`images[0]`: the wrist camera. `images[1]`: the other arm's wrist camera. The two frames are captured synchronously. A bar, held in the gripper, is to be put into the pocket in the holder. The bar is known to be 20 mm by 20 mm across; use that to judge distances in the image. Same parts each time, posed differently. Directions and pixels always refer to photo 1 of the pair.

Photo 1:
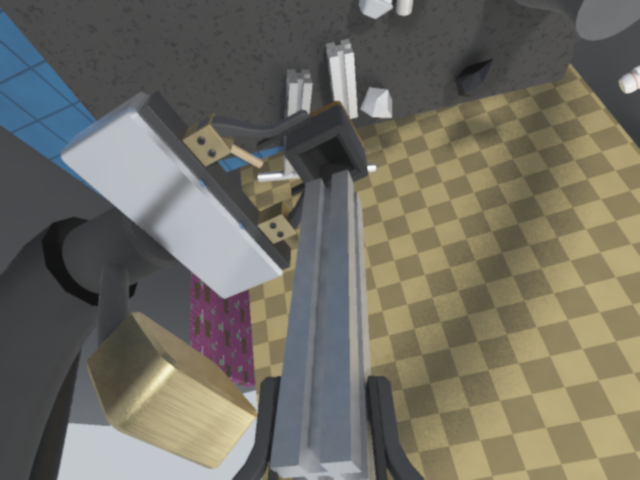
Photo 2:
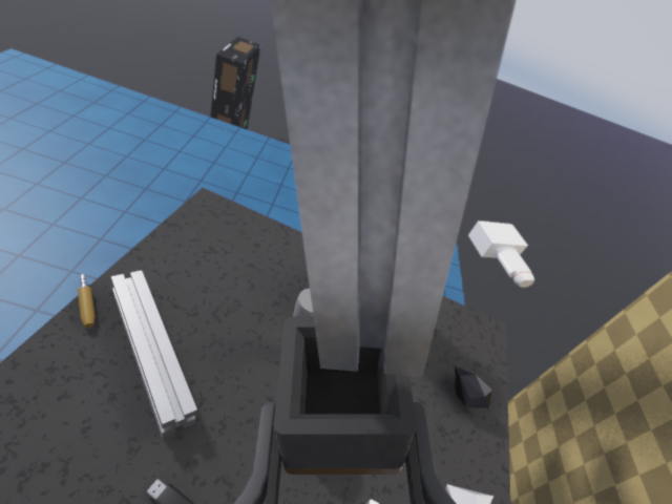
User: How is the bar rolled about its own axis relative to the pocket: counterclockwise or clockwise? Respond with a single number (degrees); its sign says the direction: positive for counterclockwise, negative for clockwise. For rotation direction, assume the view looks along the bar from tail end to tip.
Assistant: -7
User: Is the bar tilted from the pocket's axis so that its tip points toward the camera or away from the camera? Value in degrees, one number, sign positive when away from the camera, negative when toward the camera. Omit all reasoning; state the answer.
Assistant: 1
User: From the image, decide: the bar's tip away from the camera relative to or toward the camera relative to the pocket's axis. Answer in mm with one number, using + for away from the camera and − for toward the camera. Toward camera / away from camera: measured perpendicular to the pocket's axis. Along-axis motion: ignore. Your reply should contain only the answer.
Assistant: 5
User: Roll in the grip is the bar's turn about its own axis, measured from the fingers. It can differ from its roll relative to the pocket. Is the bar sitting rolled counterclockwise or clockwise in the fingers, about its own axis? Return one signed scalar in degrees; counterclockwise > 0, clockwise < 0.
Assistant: 22
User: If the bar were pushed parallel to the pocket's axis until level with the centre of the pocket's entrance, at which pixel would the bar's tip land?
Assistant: (333, 173)
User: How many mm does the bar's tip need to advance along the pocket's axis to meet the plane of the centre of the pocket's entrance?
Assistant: 16 mm

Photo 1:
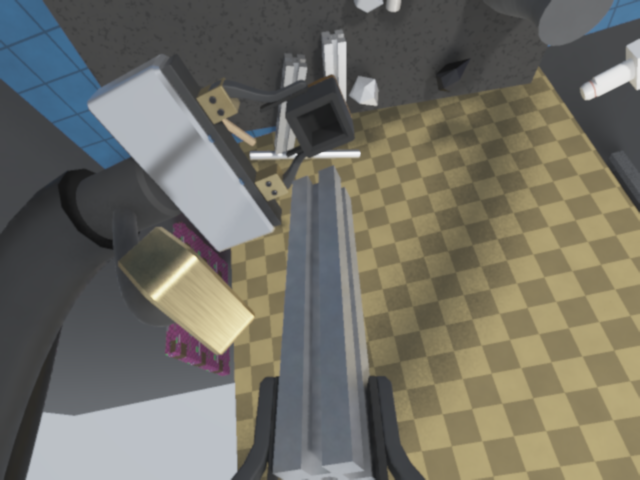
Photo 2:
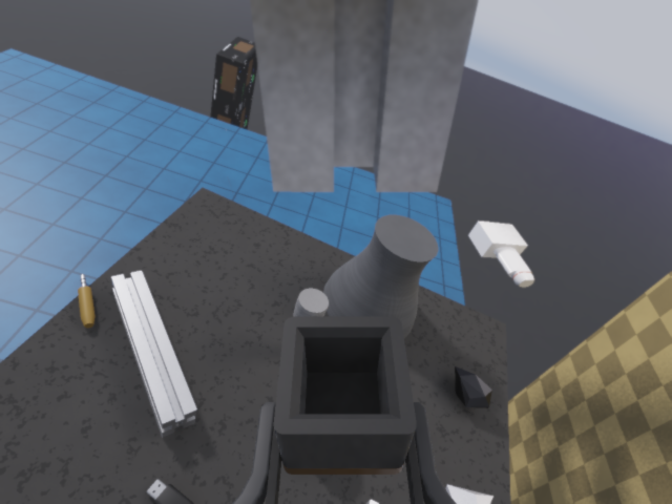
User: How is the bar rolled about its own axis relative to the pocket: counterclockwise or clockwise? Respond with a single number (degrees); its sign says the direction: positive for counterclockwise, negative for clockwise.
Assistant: 0
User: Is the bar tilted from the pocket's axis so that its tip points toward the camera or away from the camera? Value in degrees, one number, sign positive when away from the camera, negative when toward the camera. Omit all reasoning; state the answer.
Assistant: 0
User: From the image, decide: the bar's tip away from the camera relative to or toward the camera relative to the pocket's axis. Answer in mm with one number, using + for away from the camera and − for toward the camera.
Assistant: 0
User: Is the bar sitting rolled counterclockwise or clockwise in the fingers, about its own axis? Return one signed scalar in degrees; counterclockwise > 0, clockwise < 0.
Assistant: 25
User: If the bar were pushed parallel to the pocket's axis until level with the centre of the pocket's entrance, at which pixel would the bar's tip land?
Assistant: (320, 127)
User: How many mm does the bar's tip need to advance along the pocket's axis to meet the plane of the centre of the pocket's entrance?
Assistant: 59 mm

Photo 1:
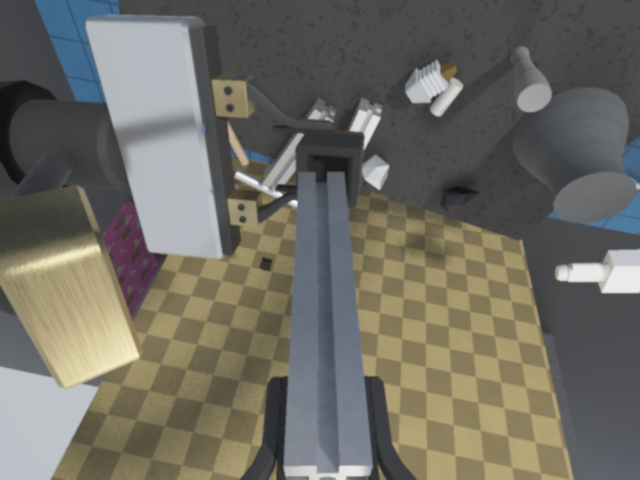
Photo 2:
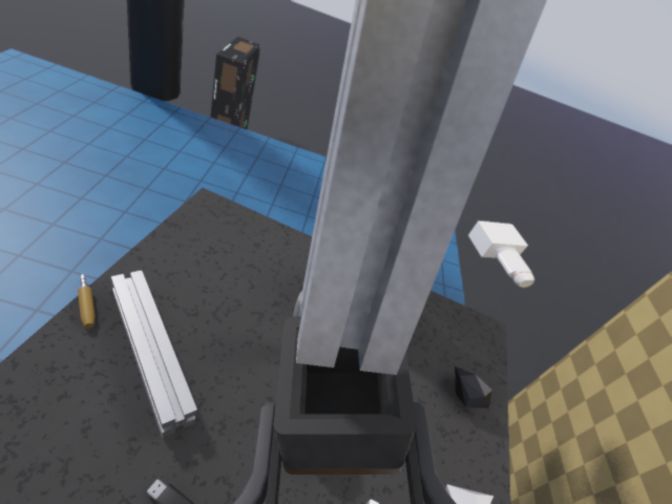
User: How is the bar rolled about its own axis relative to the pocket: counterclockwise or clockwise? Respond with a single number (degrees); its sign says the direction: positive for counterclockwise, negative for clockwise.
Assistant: 0
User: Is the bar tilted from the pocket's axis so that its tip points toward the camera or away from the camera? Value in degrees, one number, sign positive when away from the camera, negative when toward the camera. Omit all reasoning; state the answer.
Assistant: -7
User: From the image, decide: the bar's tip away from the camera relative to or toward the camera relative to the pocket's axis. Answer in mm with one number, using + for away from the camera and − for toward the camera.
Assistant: 0
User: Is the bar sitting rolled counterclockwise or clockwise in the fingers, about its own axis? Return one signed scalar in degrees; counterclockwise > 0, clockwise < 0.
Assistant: 0
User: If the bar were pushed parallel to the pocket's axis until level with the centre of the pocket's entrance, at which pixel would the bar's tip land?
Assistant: (326, 177)
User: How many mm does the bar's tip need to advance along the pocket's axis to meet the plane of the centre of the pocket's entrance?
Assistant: 15 mm
